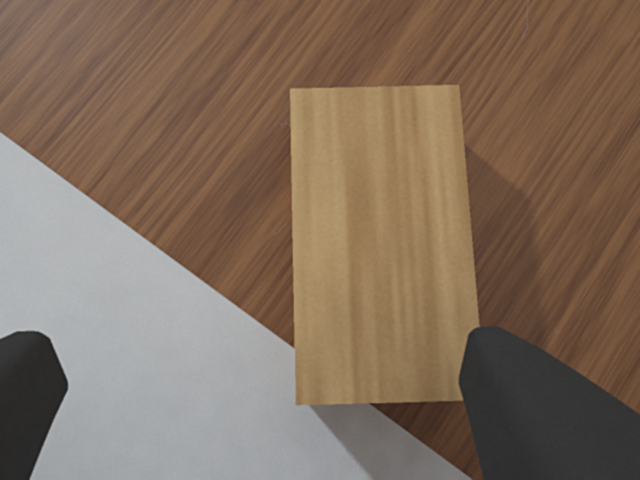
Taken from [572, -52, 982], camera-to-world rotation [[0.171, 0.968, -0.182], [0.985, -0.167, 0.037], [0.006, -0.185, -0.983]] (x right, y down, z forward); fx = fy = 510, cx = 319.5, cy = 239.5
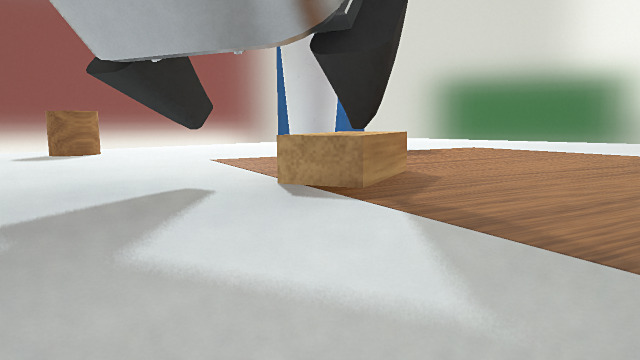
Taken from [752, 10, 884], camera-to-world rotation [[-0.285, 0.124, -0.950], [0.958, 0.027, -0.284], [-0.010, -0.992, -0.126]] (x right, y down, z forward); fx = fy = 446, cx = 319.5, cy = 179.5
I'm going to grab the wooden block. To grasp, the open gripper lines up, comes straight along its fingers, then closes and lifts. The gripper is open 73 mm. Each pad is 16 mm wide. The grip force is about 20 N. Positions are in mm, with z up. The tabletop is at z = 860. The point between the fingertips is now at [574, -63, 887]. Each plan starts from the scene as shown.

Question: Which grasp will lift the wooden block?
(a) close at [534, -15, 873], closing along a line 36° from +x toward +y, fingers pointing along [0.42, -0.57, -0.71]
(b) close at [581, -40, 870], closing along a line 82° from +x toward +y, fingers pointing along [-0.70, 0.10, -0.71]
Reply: (b)

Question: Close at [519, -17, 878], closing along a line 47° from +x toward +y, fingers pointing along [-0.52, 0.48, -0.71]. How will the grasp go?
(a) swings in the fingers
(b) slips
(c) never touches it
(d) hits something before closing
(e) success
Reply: b

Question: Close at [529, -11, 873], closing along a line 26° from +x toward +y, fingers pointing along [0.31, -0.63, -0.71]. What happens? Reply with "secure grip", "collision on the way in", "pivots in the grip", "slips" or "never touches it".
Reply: slips

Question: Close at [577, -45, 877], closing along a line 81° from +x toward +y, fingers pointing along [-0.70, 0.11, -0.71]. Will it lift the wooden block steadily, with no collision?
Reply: Yes

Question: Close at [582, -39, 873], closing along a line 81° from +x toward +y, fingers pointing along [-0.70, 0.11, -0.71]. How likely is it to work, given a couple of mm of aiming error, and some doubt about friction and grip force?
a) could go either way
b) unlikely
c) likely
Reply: c

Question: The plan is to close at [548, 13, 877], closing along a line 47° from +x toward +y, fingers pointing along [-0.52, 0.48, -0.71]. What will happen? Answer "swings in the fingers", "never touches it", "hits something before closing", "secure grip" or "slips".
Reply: hits something before closing
